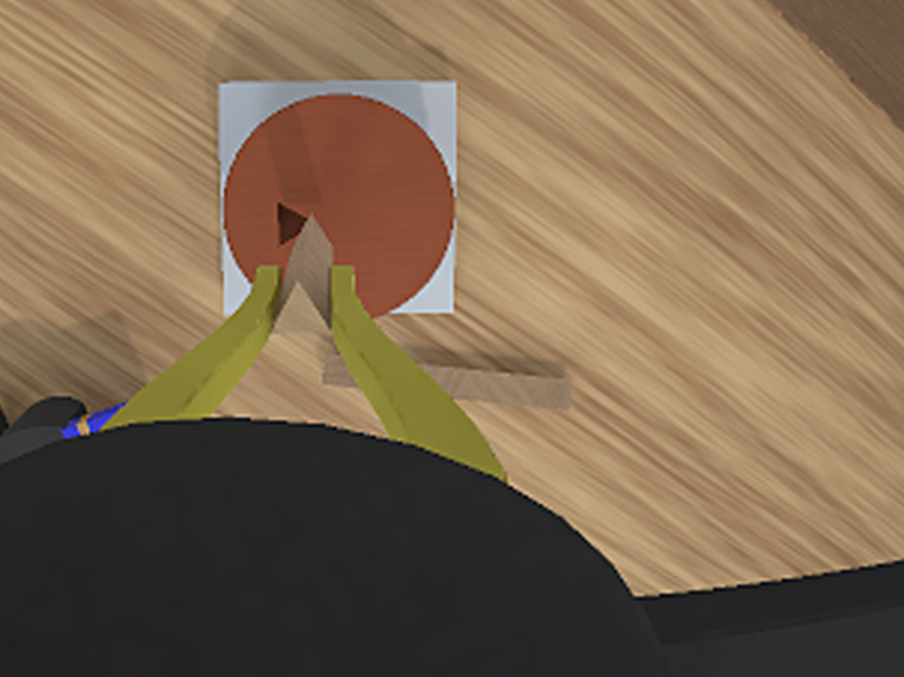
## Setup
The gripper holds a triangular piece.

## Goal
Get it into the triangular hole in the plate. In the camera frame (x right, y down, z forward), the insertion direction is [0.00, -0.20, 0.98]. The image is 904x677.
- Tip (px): [311, 235]
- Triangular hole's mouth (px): [291, 224]
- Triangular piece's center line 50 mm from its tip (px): [305, 274]
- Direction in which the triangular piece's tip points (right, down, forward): [0.00, -0.20, 0.98]
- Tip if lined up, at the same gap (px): [289, 230]
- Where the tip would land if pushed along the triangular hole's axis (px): [312, 229]
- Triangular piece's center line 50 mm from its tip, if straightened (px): [305, 274]
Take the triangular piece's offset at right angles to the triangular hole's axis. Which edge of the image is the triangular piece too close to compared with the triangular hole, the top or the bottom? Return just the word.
bottom
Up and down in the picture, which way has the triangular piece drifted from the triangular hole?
Down
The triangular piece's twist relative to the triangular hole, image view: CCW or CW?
CW
